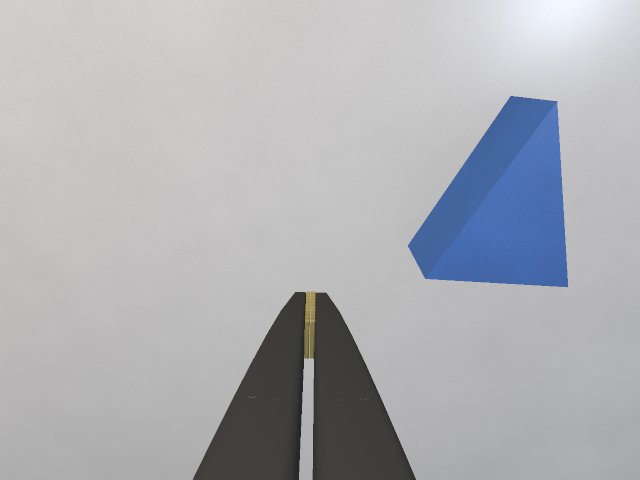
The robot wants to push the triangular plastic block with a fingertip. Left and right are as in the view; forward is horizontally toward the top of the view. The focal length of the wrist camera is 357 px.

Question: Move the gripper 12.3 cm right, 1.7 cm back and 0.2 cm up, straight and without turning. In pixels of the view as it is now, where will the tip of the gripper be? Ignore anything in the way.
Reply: (603, 343)

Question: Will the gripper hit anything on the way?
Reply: No

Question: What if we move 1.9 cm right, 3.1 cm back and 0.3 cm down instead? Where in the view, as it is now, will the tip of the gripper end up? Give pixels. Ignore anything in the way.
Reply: (352, 362)

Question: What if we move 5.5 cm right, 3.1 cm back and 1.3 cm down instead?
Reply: (427, 345)

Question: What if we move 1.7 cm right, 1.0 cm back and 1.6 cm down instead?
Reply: (348, 306)

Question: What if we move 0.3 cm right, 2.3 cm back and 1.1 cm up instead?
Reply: (317, 371)

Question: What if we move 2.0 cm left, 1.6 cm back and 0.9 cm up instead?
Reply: (259, 355)

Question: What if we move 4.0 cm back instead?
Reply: (311, 382)
